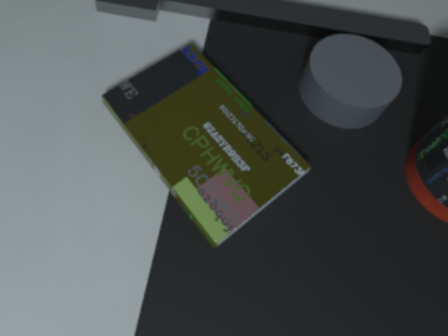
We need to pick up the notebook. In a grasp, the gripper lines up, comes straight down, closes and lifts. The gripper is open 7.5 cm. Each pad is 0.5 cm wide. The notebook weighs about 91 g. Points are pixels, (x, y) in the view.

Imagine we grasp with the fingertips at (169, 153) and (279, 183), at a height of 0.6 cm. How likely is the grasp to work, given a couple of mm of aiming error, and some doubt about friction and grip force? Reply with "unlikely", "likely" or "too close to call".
unlikely
